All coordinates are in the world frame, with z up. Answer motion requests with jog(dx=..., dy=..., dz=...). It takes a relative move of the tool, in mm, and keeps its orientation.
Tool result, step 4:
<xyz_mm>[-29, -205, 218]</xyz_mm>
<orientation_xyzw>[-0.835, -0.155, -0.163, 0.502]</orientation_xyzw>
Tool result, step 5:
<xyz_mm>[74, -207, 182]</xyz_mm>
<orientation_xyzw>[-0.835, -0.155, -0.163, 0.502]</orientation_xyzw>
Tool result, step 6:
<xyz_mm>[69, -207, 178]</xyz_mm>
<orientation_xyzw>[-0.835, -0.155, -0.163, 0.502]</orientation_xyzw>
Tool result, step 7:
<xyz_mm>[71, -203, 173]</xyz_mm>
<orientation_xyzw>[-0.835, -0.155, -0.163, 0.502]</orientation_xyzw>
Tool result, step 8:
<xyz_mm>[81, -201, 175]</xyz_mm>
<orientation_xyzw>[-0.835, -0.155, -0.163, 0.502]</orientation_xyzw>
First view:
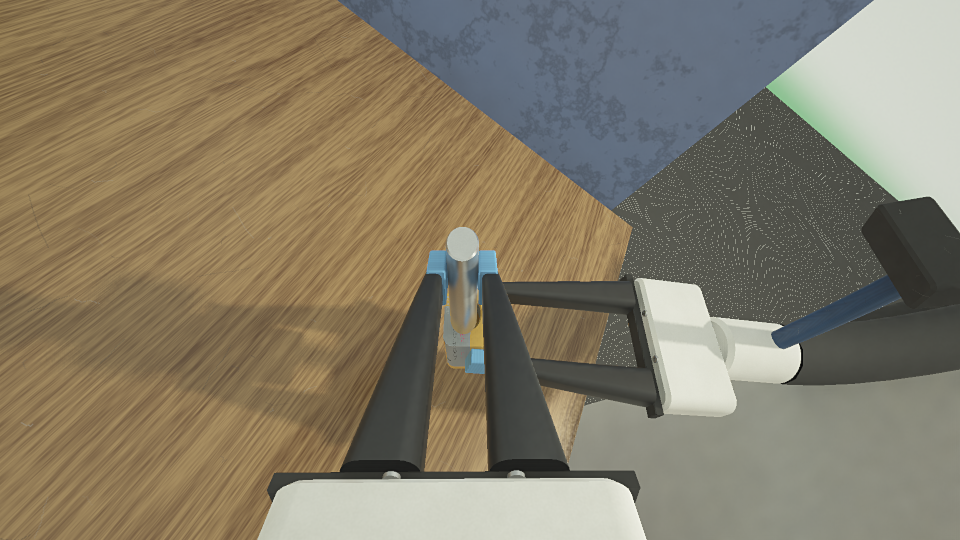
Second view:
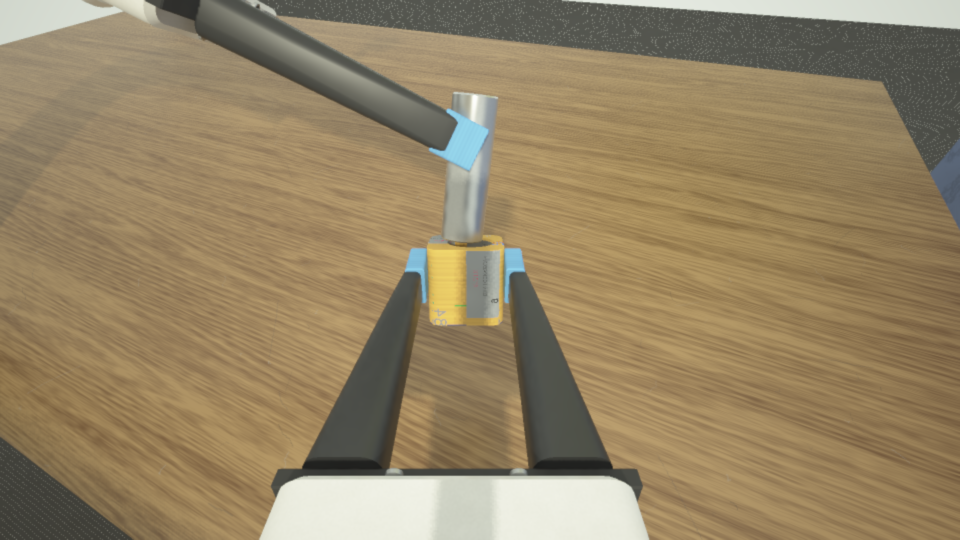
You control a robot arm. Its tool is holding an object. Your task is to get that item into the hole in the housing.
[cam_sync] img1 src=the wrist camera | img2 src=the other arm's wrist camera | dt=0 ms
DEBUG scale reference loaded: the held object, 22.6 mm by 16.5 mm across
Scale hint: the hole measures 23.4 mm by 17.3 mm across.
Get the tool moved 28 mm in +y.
jog(dx=0, dy=28, dz=0)
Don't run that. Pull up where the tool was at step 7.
[71, -203, 173]
